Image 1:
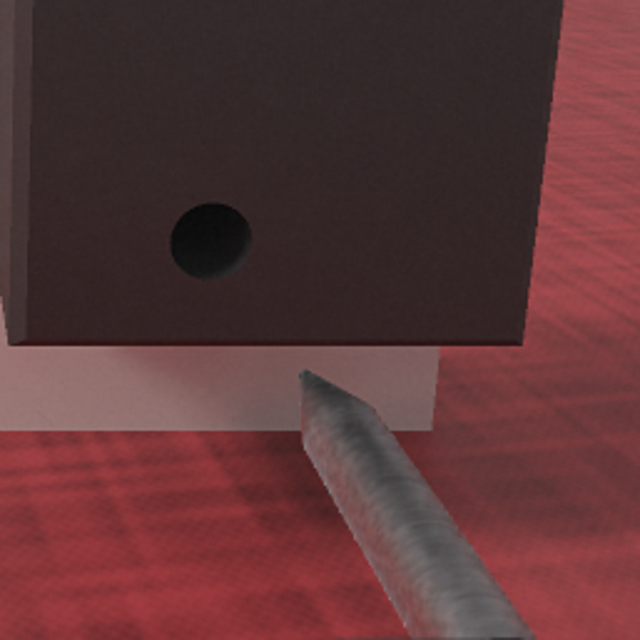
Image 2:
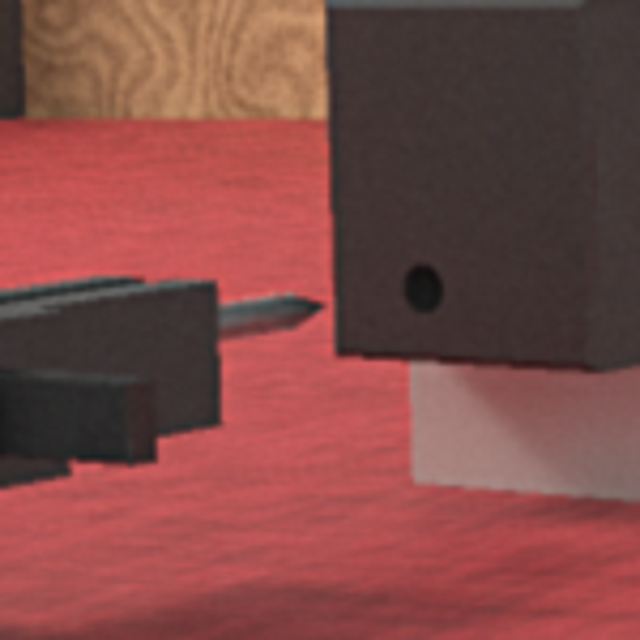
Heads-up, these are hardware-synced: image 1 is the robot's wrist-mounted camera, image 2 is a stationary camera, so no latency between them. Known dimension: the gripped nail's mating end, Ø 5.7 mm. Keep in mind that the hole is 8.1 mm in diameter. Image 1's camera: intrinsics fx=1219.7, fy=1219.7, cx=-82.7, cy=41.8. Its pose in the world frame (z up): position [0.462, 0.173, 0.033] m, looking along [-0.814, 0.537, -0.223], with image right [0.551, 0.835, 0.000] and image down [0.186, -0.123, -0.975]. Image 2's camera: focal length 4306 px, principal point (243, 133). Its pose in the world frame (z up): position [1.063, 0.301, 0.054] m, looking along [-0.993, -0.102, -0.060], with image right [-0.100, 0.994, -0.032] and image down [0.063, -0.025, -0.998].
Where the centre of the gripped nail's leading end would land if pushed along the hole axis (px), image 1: (221, 242)
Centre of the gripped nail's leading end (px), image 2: (324, 305)
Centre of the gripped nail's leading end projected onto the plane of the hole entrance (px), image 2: (428, 289)
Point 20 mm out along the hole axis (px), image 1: (267, 334)
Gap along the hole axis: 26.6 mm
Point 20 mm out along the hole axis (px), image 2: (345, 300)
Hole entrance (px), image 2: (423, 288)
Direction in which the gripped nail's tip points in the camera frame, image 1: [0.00, -0.22, 0.97]
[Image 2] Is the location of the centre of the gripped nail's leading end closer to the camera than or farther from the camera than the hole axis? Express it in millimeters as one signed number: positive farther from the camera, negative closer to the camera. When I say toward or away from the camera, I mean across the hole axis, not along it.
-1.0
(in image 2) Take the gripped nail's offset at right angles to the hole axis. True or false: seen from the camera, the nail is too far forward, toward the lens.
True
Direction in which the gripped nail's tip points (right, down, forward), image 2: [0.63, -0.07, 0.77]
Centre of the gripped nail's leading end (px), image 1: (304, 374)
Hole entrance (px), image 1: (211, 241)
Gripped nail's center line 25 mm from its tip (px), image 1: (440, 588)
